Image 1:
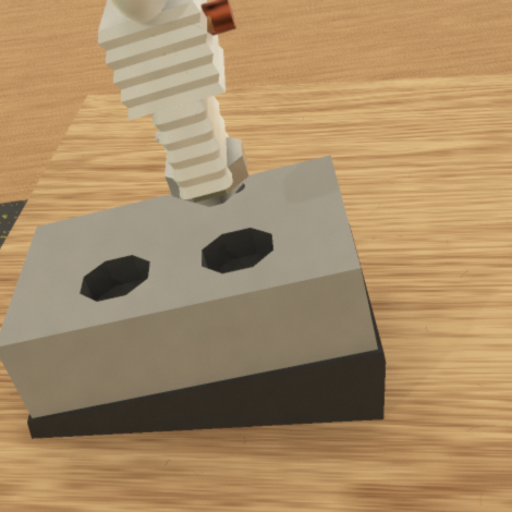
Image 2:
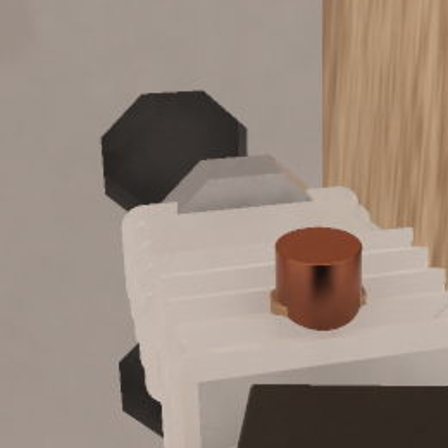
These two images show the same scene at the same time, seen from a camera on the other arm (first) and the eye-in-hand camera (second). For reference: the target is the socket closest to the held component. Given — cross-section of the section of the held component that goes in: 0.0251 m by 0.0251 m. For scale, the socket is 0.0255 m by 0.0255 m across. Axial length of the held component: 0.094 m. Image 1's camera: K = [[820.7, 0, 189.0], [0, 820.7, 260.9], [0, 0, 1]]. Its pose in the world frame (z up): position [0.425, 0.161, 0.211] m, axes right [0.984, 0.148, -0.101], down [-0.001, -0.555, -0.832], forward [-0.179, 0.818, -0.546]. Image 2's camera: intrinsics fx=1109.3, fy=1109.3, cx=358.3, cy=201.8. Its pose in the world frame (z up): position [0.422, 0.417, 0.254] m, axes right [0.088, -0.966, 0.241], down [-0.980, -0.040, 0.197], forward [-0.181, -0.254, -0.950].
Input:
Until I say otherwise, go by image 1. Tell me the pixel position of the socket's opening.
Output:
[236, 249]

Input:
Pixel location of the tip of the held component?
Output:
[216, 196]

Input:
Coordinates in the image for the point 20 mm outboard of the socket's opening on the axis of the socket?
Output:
[222, 201]

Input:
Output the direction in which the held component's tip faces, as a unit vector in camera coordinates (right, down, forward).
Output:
[0.30, 0.78, 0.55]

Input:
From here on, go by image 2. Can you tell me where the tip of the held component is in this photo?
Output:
[230, 215]

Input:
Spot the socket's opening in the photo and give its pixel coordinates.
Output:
[176, 161]

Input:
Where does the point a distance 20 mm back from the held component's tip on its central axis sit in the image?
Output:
[255, 271]

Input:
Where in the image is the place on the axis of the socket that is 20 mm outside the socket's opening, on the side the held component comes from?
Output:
[188, 202]

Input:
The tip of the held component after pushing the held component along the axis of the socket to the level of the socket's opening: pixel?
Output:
[210, 161]

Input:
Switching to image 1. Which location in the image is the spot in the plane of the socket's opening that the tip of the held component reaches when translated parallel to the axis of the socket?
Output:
[235, 259]

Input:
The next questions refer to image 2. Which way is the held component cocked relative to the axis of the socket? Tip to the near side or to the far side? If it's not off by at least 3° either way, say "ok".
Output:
ok

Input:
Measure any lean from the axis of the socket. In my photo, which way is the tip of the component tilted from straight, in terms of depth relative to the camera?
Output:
Toward the camera

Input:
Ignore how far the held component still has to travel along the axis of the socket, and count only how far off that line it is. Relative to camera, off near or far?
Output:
Far

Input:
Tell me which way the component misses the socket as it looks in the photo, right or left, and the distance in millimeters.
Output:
Right, 6 millimeters

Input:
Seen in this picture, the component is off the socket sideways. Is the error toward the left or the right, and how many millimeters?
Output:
Toward the right, 6 mm

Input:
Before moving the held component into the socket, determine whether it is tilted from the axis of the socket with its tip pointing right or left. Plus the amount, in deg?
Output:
1.8° left

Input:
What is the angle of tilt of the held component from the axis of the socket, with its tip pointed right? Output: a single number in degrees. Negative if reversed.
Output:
-1.8

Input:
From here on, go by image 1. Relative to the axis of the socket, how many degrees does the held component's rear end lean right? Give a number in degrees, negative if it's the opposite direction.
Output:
-1.7

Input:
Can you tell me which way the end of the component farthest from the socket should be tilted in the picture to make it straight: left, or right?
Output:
Right
